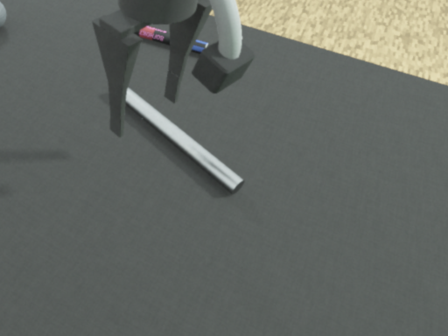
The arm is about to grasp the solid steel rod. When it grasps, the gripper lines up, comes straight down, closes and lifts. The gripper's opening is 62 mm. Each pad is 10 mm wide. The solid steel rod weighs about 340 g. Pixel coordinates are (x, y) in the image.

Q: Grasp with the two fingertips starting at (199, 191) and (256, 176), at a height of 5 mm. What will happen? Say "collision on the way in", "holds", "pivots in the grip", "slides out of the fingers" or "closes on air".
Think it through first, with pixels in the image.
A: Way in: clear.
The fingers overlap it by 12 mm from their tips.
Width at the pads: 22 mm
Once gripped, the pads press on it about 10° from head-on.
Weight: about 340 g
Center of mass: (172, 133), 81 mm horizontally from the middle of where it's gripped
That's more twist than the pads can resist.
Answer: pivots in the grip
